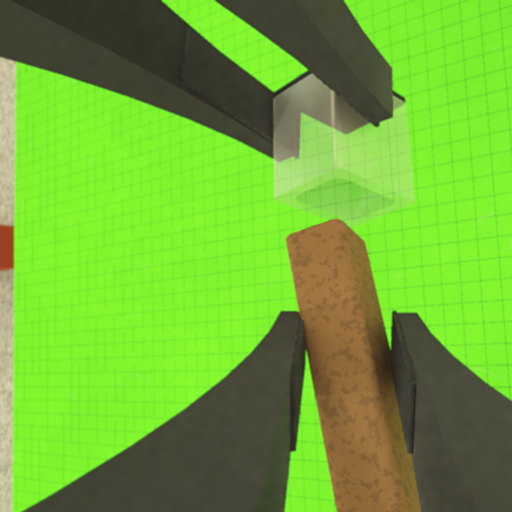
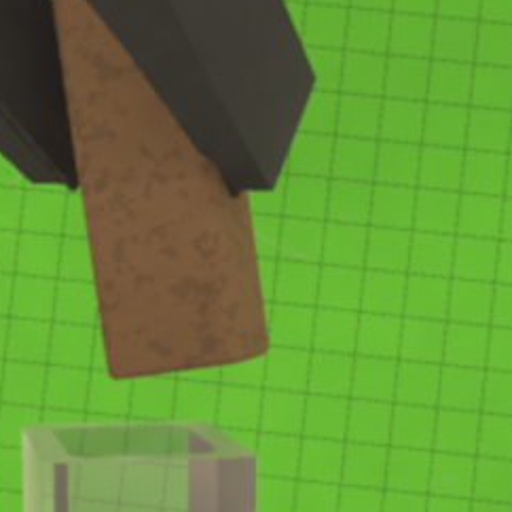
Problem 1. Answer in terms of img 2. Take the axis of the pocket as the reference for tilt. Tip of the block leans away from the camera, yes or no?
No
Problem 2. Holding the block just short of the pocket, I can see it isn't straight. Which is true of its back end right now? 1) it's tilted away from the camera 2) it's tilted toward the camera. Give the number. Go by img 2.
1
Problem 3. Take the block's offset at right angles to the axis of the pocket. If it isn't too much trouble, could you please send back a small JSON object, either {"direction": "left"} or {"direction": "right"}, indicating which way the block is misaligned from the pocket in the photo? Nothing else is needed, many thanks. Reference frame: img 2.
{"direction": "right"}
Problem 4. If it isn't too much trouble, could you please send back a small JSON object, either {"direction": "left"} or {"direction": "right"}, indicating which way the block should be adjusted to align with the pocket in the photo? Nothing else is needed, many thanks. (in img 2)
{"direction": "left"}
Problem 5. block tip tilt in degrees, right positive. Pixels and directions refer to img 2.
8
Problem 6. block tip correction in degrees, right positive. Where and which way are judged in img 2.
-8
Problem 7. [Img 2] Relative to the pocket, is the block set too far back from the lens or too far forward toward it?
Too far back from the lens, 1.0 mm.
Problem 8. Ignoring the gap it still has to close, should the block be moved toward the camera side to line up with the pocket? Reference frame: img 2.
Yes
